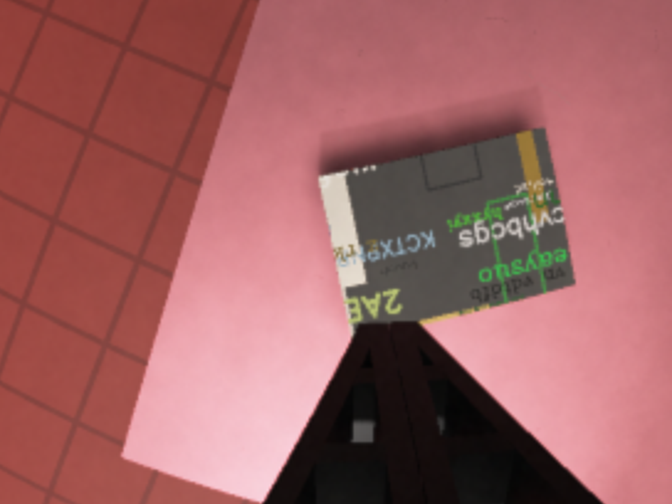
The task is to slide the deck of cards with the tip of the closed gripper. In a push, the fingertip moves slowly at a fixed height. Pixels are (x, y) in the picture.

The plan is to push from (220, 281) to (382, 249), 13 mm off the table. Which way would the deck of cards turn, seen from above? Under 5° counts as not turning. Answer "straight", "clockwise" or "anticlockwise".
straight
